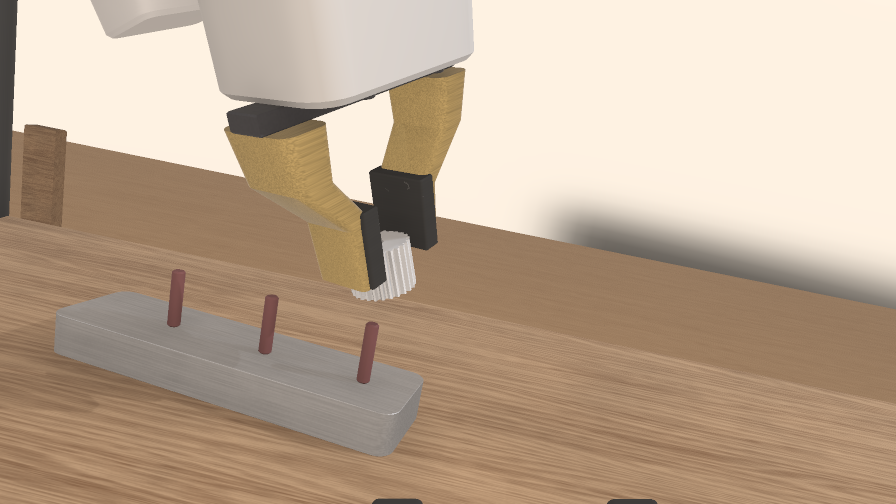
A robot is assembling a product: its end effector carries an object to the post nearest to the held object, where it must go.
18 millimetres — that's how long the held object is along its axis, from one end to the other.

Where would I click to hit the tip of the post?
[372, 323]
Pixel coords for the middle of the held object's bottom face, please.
[384, 286]
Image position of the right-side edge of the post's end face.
[377, 324]
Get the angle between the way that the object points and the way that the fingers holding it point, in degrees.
7°
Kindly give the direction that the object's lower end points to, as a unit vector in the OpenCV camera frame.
[0.12, 0.92, 0.37]
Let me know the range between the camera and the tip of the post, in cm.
22.7 cm
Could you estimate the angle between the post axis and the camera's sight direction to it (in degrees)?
70°
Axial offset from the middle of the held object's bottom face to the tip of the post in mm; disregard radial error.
15 mm
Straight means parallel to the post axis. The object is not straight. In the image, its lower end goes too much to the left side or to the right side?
right
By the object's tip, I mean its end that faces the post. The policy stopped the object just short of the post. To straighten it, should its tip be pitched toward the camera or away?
Its tip should be pitched toward the camera.
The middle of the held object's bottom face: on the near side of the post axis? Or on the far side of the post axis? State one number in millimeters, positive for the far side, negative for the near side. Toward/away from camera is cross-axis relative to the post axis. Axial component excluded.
+1
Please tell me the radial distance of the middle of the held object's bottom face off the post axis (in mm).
2 mm
